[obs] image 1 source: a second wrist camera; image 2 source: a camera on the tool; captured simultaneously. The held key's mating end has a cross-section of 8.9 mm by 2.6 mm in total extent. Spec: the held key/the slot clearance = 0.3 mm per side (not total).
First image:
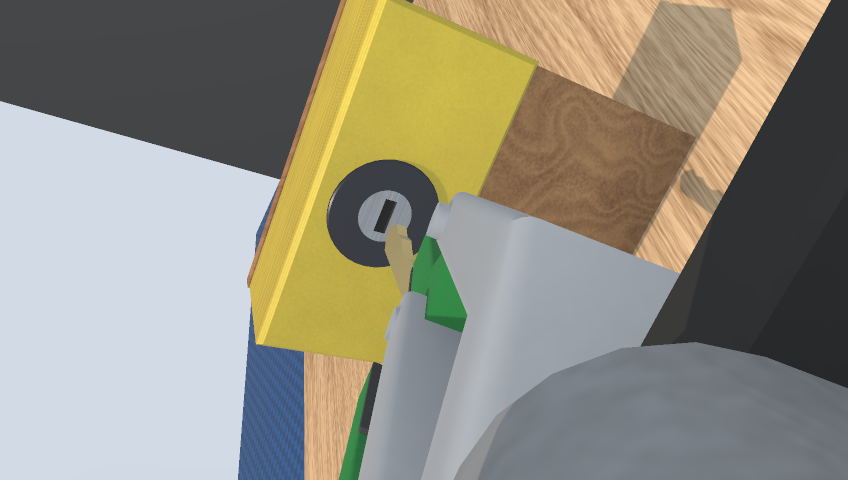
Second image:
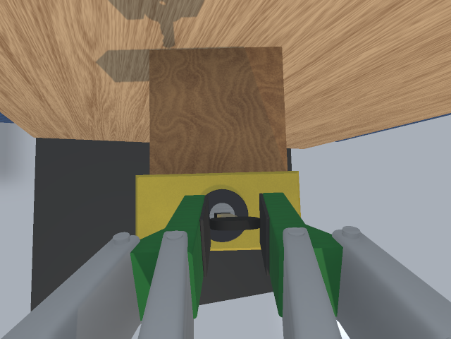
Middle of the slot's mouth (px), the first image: [385, 216]
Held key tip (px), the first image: [393, 231]
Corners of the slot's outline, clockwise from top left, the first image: [385, 198], [397, 202], [384, 233], [373, 230]
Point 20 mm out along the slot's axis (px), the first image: [406, 248]
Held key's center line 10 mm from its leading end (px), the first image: [402, 252]
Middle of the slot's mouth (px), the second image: [222, 215]
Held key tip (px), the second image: [223, 216]
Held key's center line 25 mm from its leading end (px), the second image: [229, 219]
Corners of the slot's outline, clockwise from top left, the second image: [214, 212], [230, 212], [230, 218], [214, 218]
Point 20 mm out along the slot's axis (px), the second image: [221, 218]
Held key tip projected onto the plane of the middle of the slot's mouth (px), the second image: [223, 214]
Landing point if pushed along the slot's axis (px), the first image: [385, 218]
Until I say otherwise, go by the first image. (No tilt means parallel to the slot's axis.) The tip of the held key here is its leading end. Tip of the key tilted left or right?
Right
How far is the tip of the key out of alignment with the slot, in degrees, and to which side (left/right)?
3 degrees, right
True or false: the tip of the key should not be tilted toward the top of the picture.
True
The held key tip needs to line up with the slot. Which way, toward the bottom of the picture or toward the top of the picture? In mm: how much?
Up, 0.7 mm
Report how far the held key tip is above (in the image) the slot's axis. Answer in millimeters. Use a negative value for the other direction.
-0.7
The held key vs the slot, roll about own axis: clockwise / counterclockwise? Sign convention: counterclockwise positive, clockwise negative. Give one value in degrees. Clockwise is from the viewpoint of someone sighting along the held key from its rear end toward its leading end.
0
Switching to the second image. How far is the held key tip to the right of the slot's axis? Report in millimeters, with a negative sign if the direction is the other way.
0.6
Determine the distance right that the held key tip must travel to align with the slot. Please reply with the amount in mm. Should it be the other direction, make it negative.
-0.6
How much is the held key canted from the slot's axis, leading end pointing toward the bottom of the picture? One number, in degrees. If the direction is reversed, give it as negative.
0
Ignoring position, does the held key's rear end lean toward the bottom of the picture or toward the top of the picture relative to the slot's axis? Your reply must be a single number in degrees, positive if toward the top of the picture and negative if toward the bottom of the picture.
0
